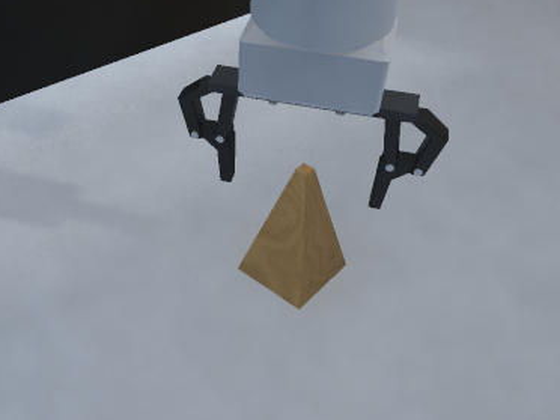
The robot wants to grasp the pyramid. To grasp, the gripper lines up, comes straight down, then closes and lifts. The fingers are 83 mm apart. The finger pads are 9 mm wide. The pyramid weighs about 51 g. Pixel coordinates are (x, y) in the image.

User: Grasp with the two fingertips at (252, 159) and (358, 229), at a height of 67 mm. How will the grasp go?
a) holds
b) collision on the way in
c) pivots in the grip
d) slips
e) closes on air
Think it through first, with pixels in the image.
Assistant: Way in: clear.
The fingers overlap it by 16 mm from their tips.
Width at the pads: 16 mm
Once gripped, the pads press on it about 15° from head-on.
Weight: about 51 g
Center of mass: (295, 241), 1 mm horizontally from the middle of where it's gripped
The pads can hold that.
Answer: a
